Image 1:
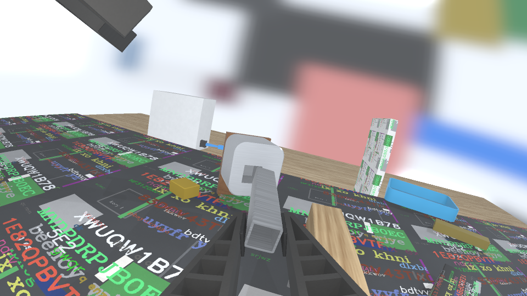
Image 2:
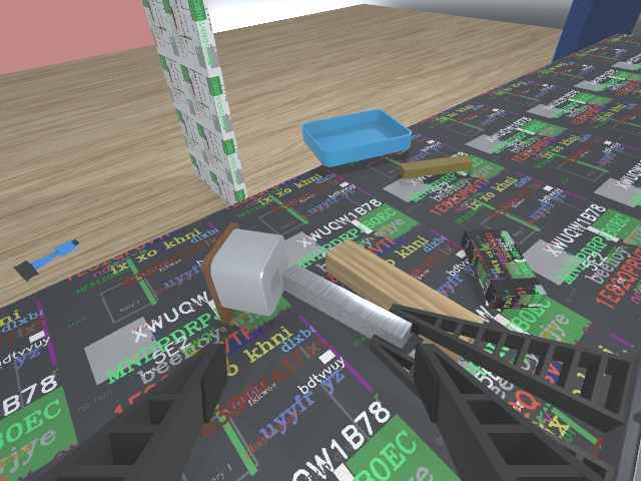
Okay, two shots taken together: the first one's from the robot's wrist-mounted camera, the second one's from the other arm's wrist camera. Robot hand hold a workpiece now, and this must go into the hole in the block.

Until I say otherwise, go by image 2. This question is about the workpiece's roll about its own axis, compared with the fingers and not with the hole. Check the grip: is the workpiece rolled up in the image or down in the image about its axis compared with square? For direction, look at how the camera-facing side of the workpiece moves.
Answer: up

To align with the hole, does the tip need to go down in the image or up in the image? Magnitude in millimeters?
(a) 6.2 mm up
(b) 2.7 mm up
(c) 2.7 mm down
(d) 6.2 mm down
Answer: d

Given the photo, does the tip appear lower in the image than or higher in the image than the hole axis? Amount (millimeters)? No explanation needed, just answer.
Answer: 6.2 mm higher

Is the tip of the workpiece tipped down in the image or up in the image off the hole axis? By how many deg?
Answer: 16° up

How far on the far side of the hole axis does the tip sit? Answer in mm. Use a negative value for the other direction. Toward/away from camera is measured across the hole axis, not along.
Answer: 3.6

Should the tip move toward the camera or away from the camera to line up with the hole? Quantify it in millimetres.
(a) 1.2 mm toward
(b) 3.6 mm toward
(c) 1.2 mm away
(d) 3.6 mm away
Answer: b

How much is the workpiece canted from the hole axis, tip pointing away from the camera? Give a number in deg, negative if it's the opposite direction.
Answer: 13

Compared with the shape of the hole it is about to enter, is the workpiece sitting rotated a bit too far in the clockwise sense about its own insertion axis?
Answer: Yes

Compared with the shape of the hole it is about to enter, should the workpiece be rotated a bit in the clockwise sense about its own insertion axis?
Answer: No
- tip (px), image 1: x=263, y=177
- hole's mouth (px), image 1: x=252, y=174
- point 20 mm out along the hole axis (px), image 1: x=259, y=183
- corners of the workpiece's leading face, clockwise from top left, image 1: x=257, y=166, x=274, y=171, x=269, y=187, x=252, y=182
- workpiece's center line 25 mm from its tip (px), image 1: x=263, y=188
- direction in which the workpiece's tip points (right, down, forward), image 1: [0.00, -0.20, 0.98]
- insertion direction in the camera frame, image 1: [-0.35, -0.24, 0.91]
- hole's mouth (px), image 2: x=275, y=283
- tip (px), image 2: x=289, y=276
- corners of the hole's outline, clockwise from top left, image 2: x=278, y=267, x=280, y=282, x=272, y=299, x=269, y=283
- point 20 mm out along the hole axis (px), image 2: x=302, y=288
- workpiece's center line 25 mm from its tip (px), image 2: x=317, y=291
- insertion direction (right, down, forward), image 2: [-0.96, -0.14, 0.23]
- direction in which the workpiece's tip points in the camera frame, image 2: [-0.81, -0.37, 0.46]
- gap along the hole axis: 8.2 mm
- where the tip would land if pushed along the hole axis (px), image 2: x=278, y=274
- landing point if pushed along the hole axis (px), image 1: x=260, y=173
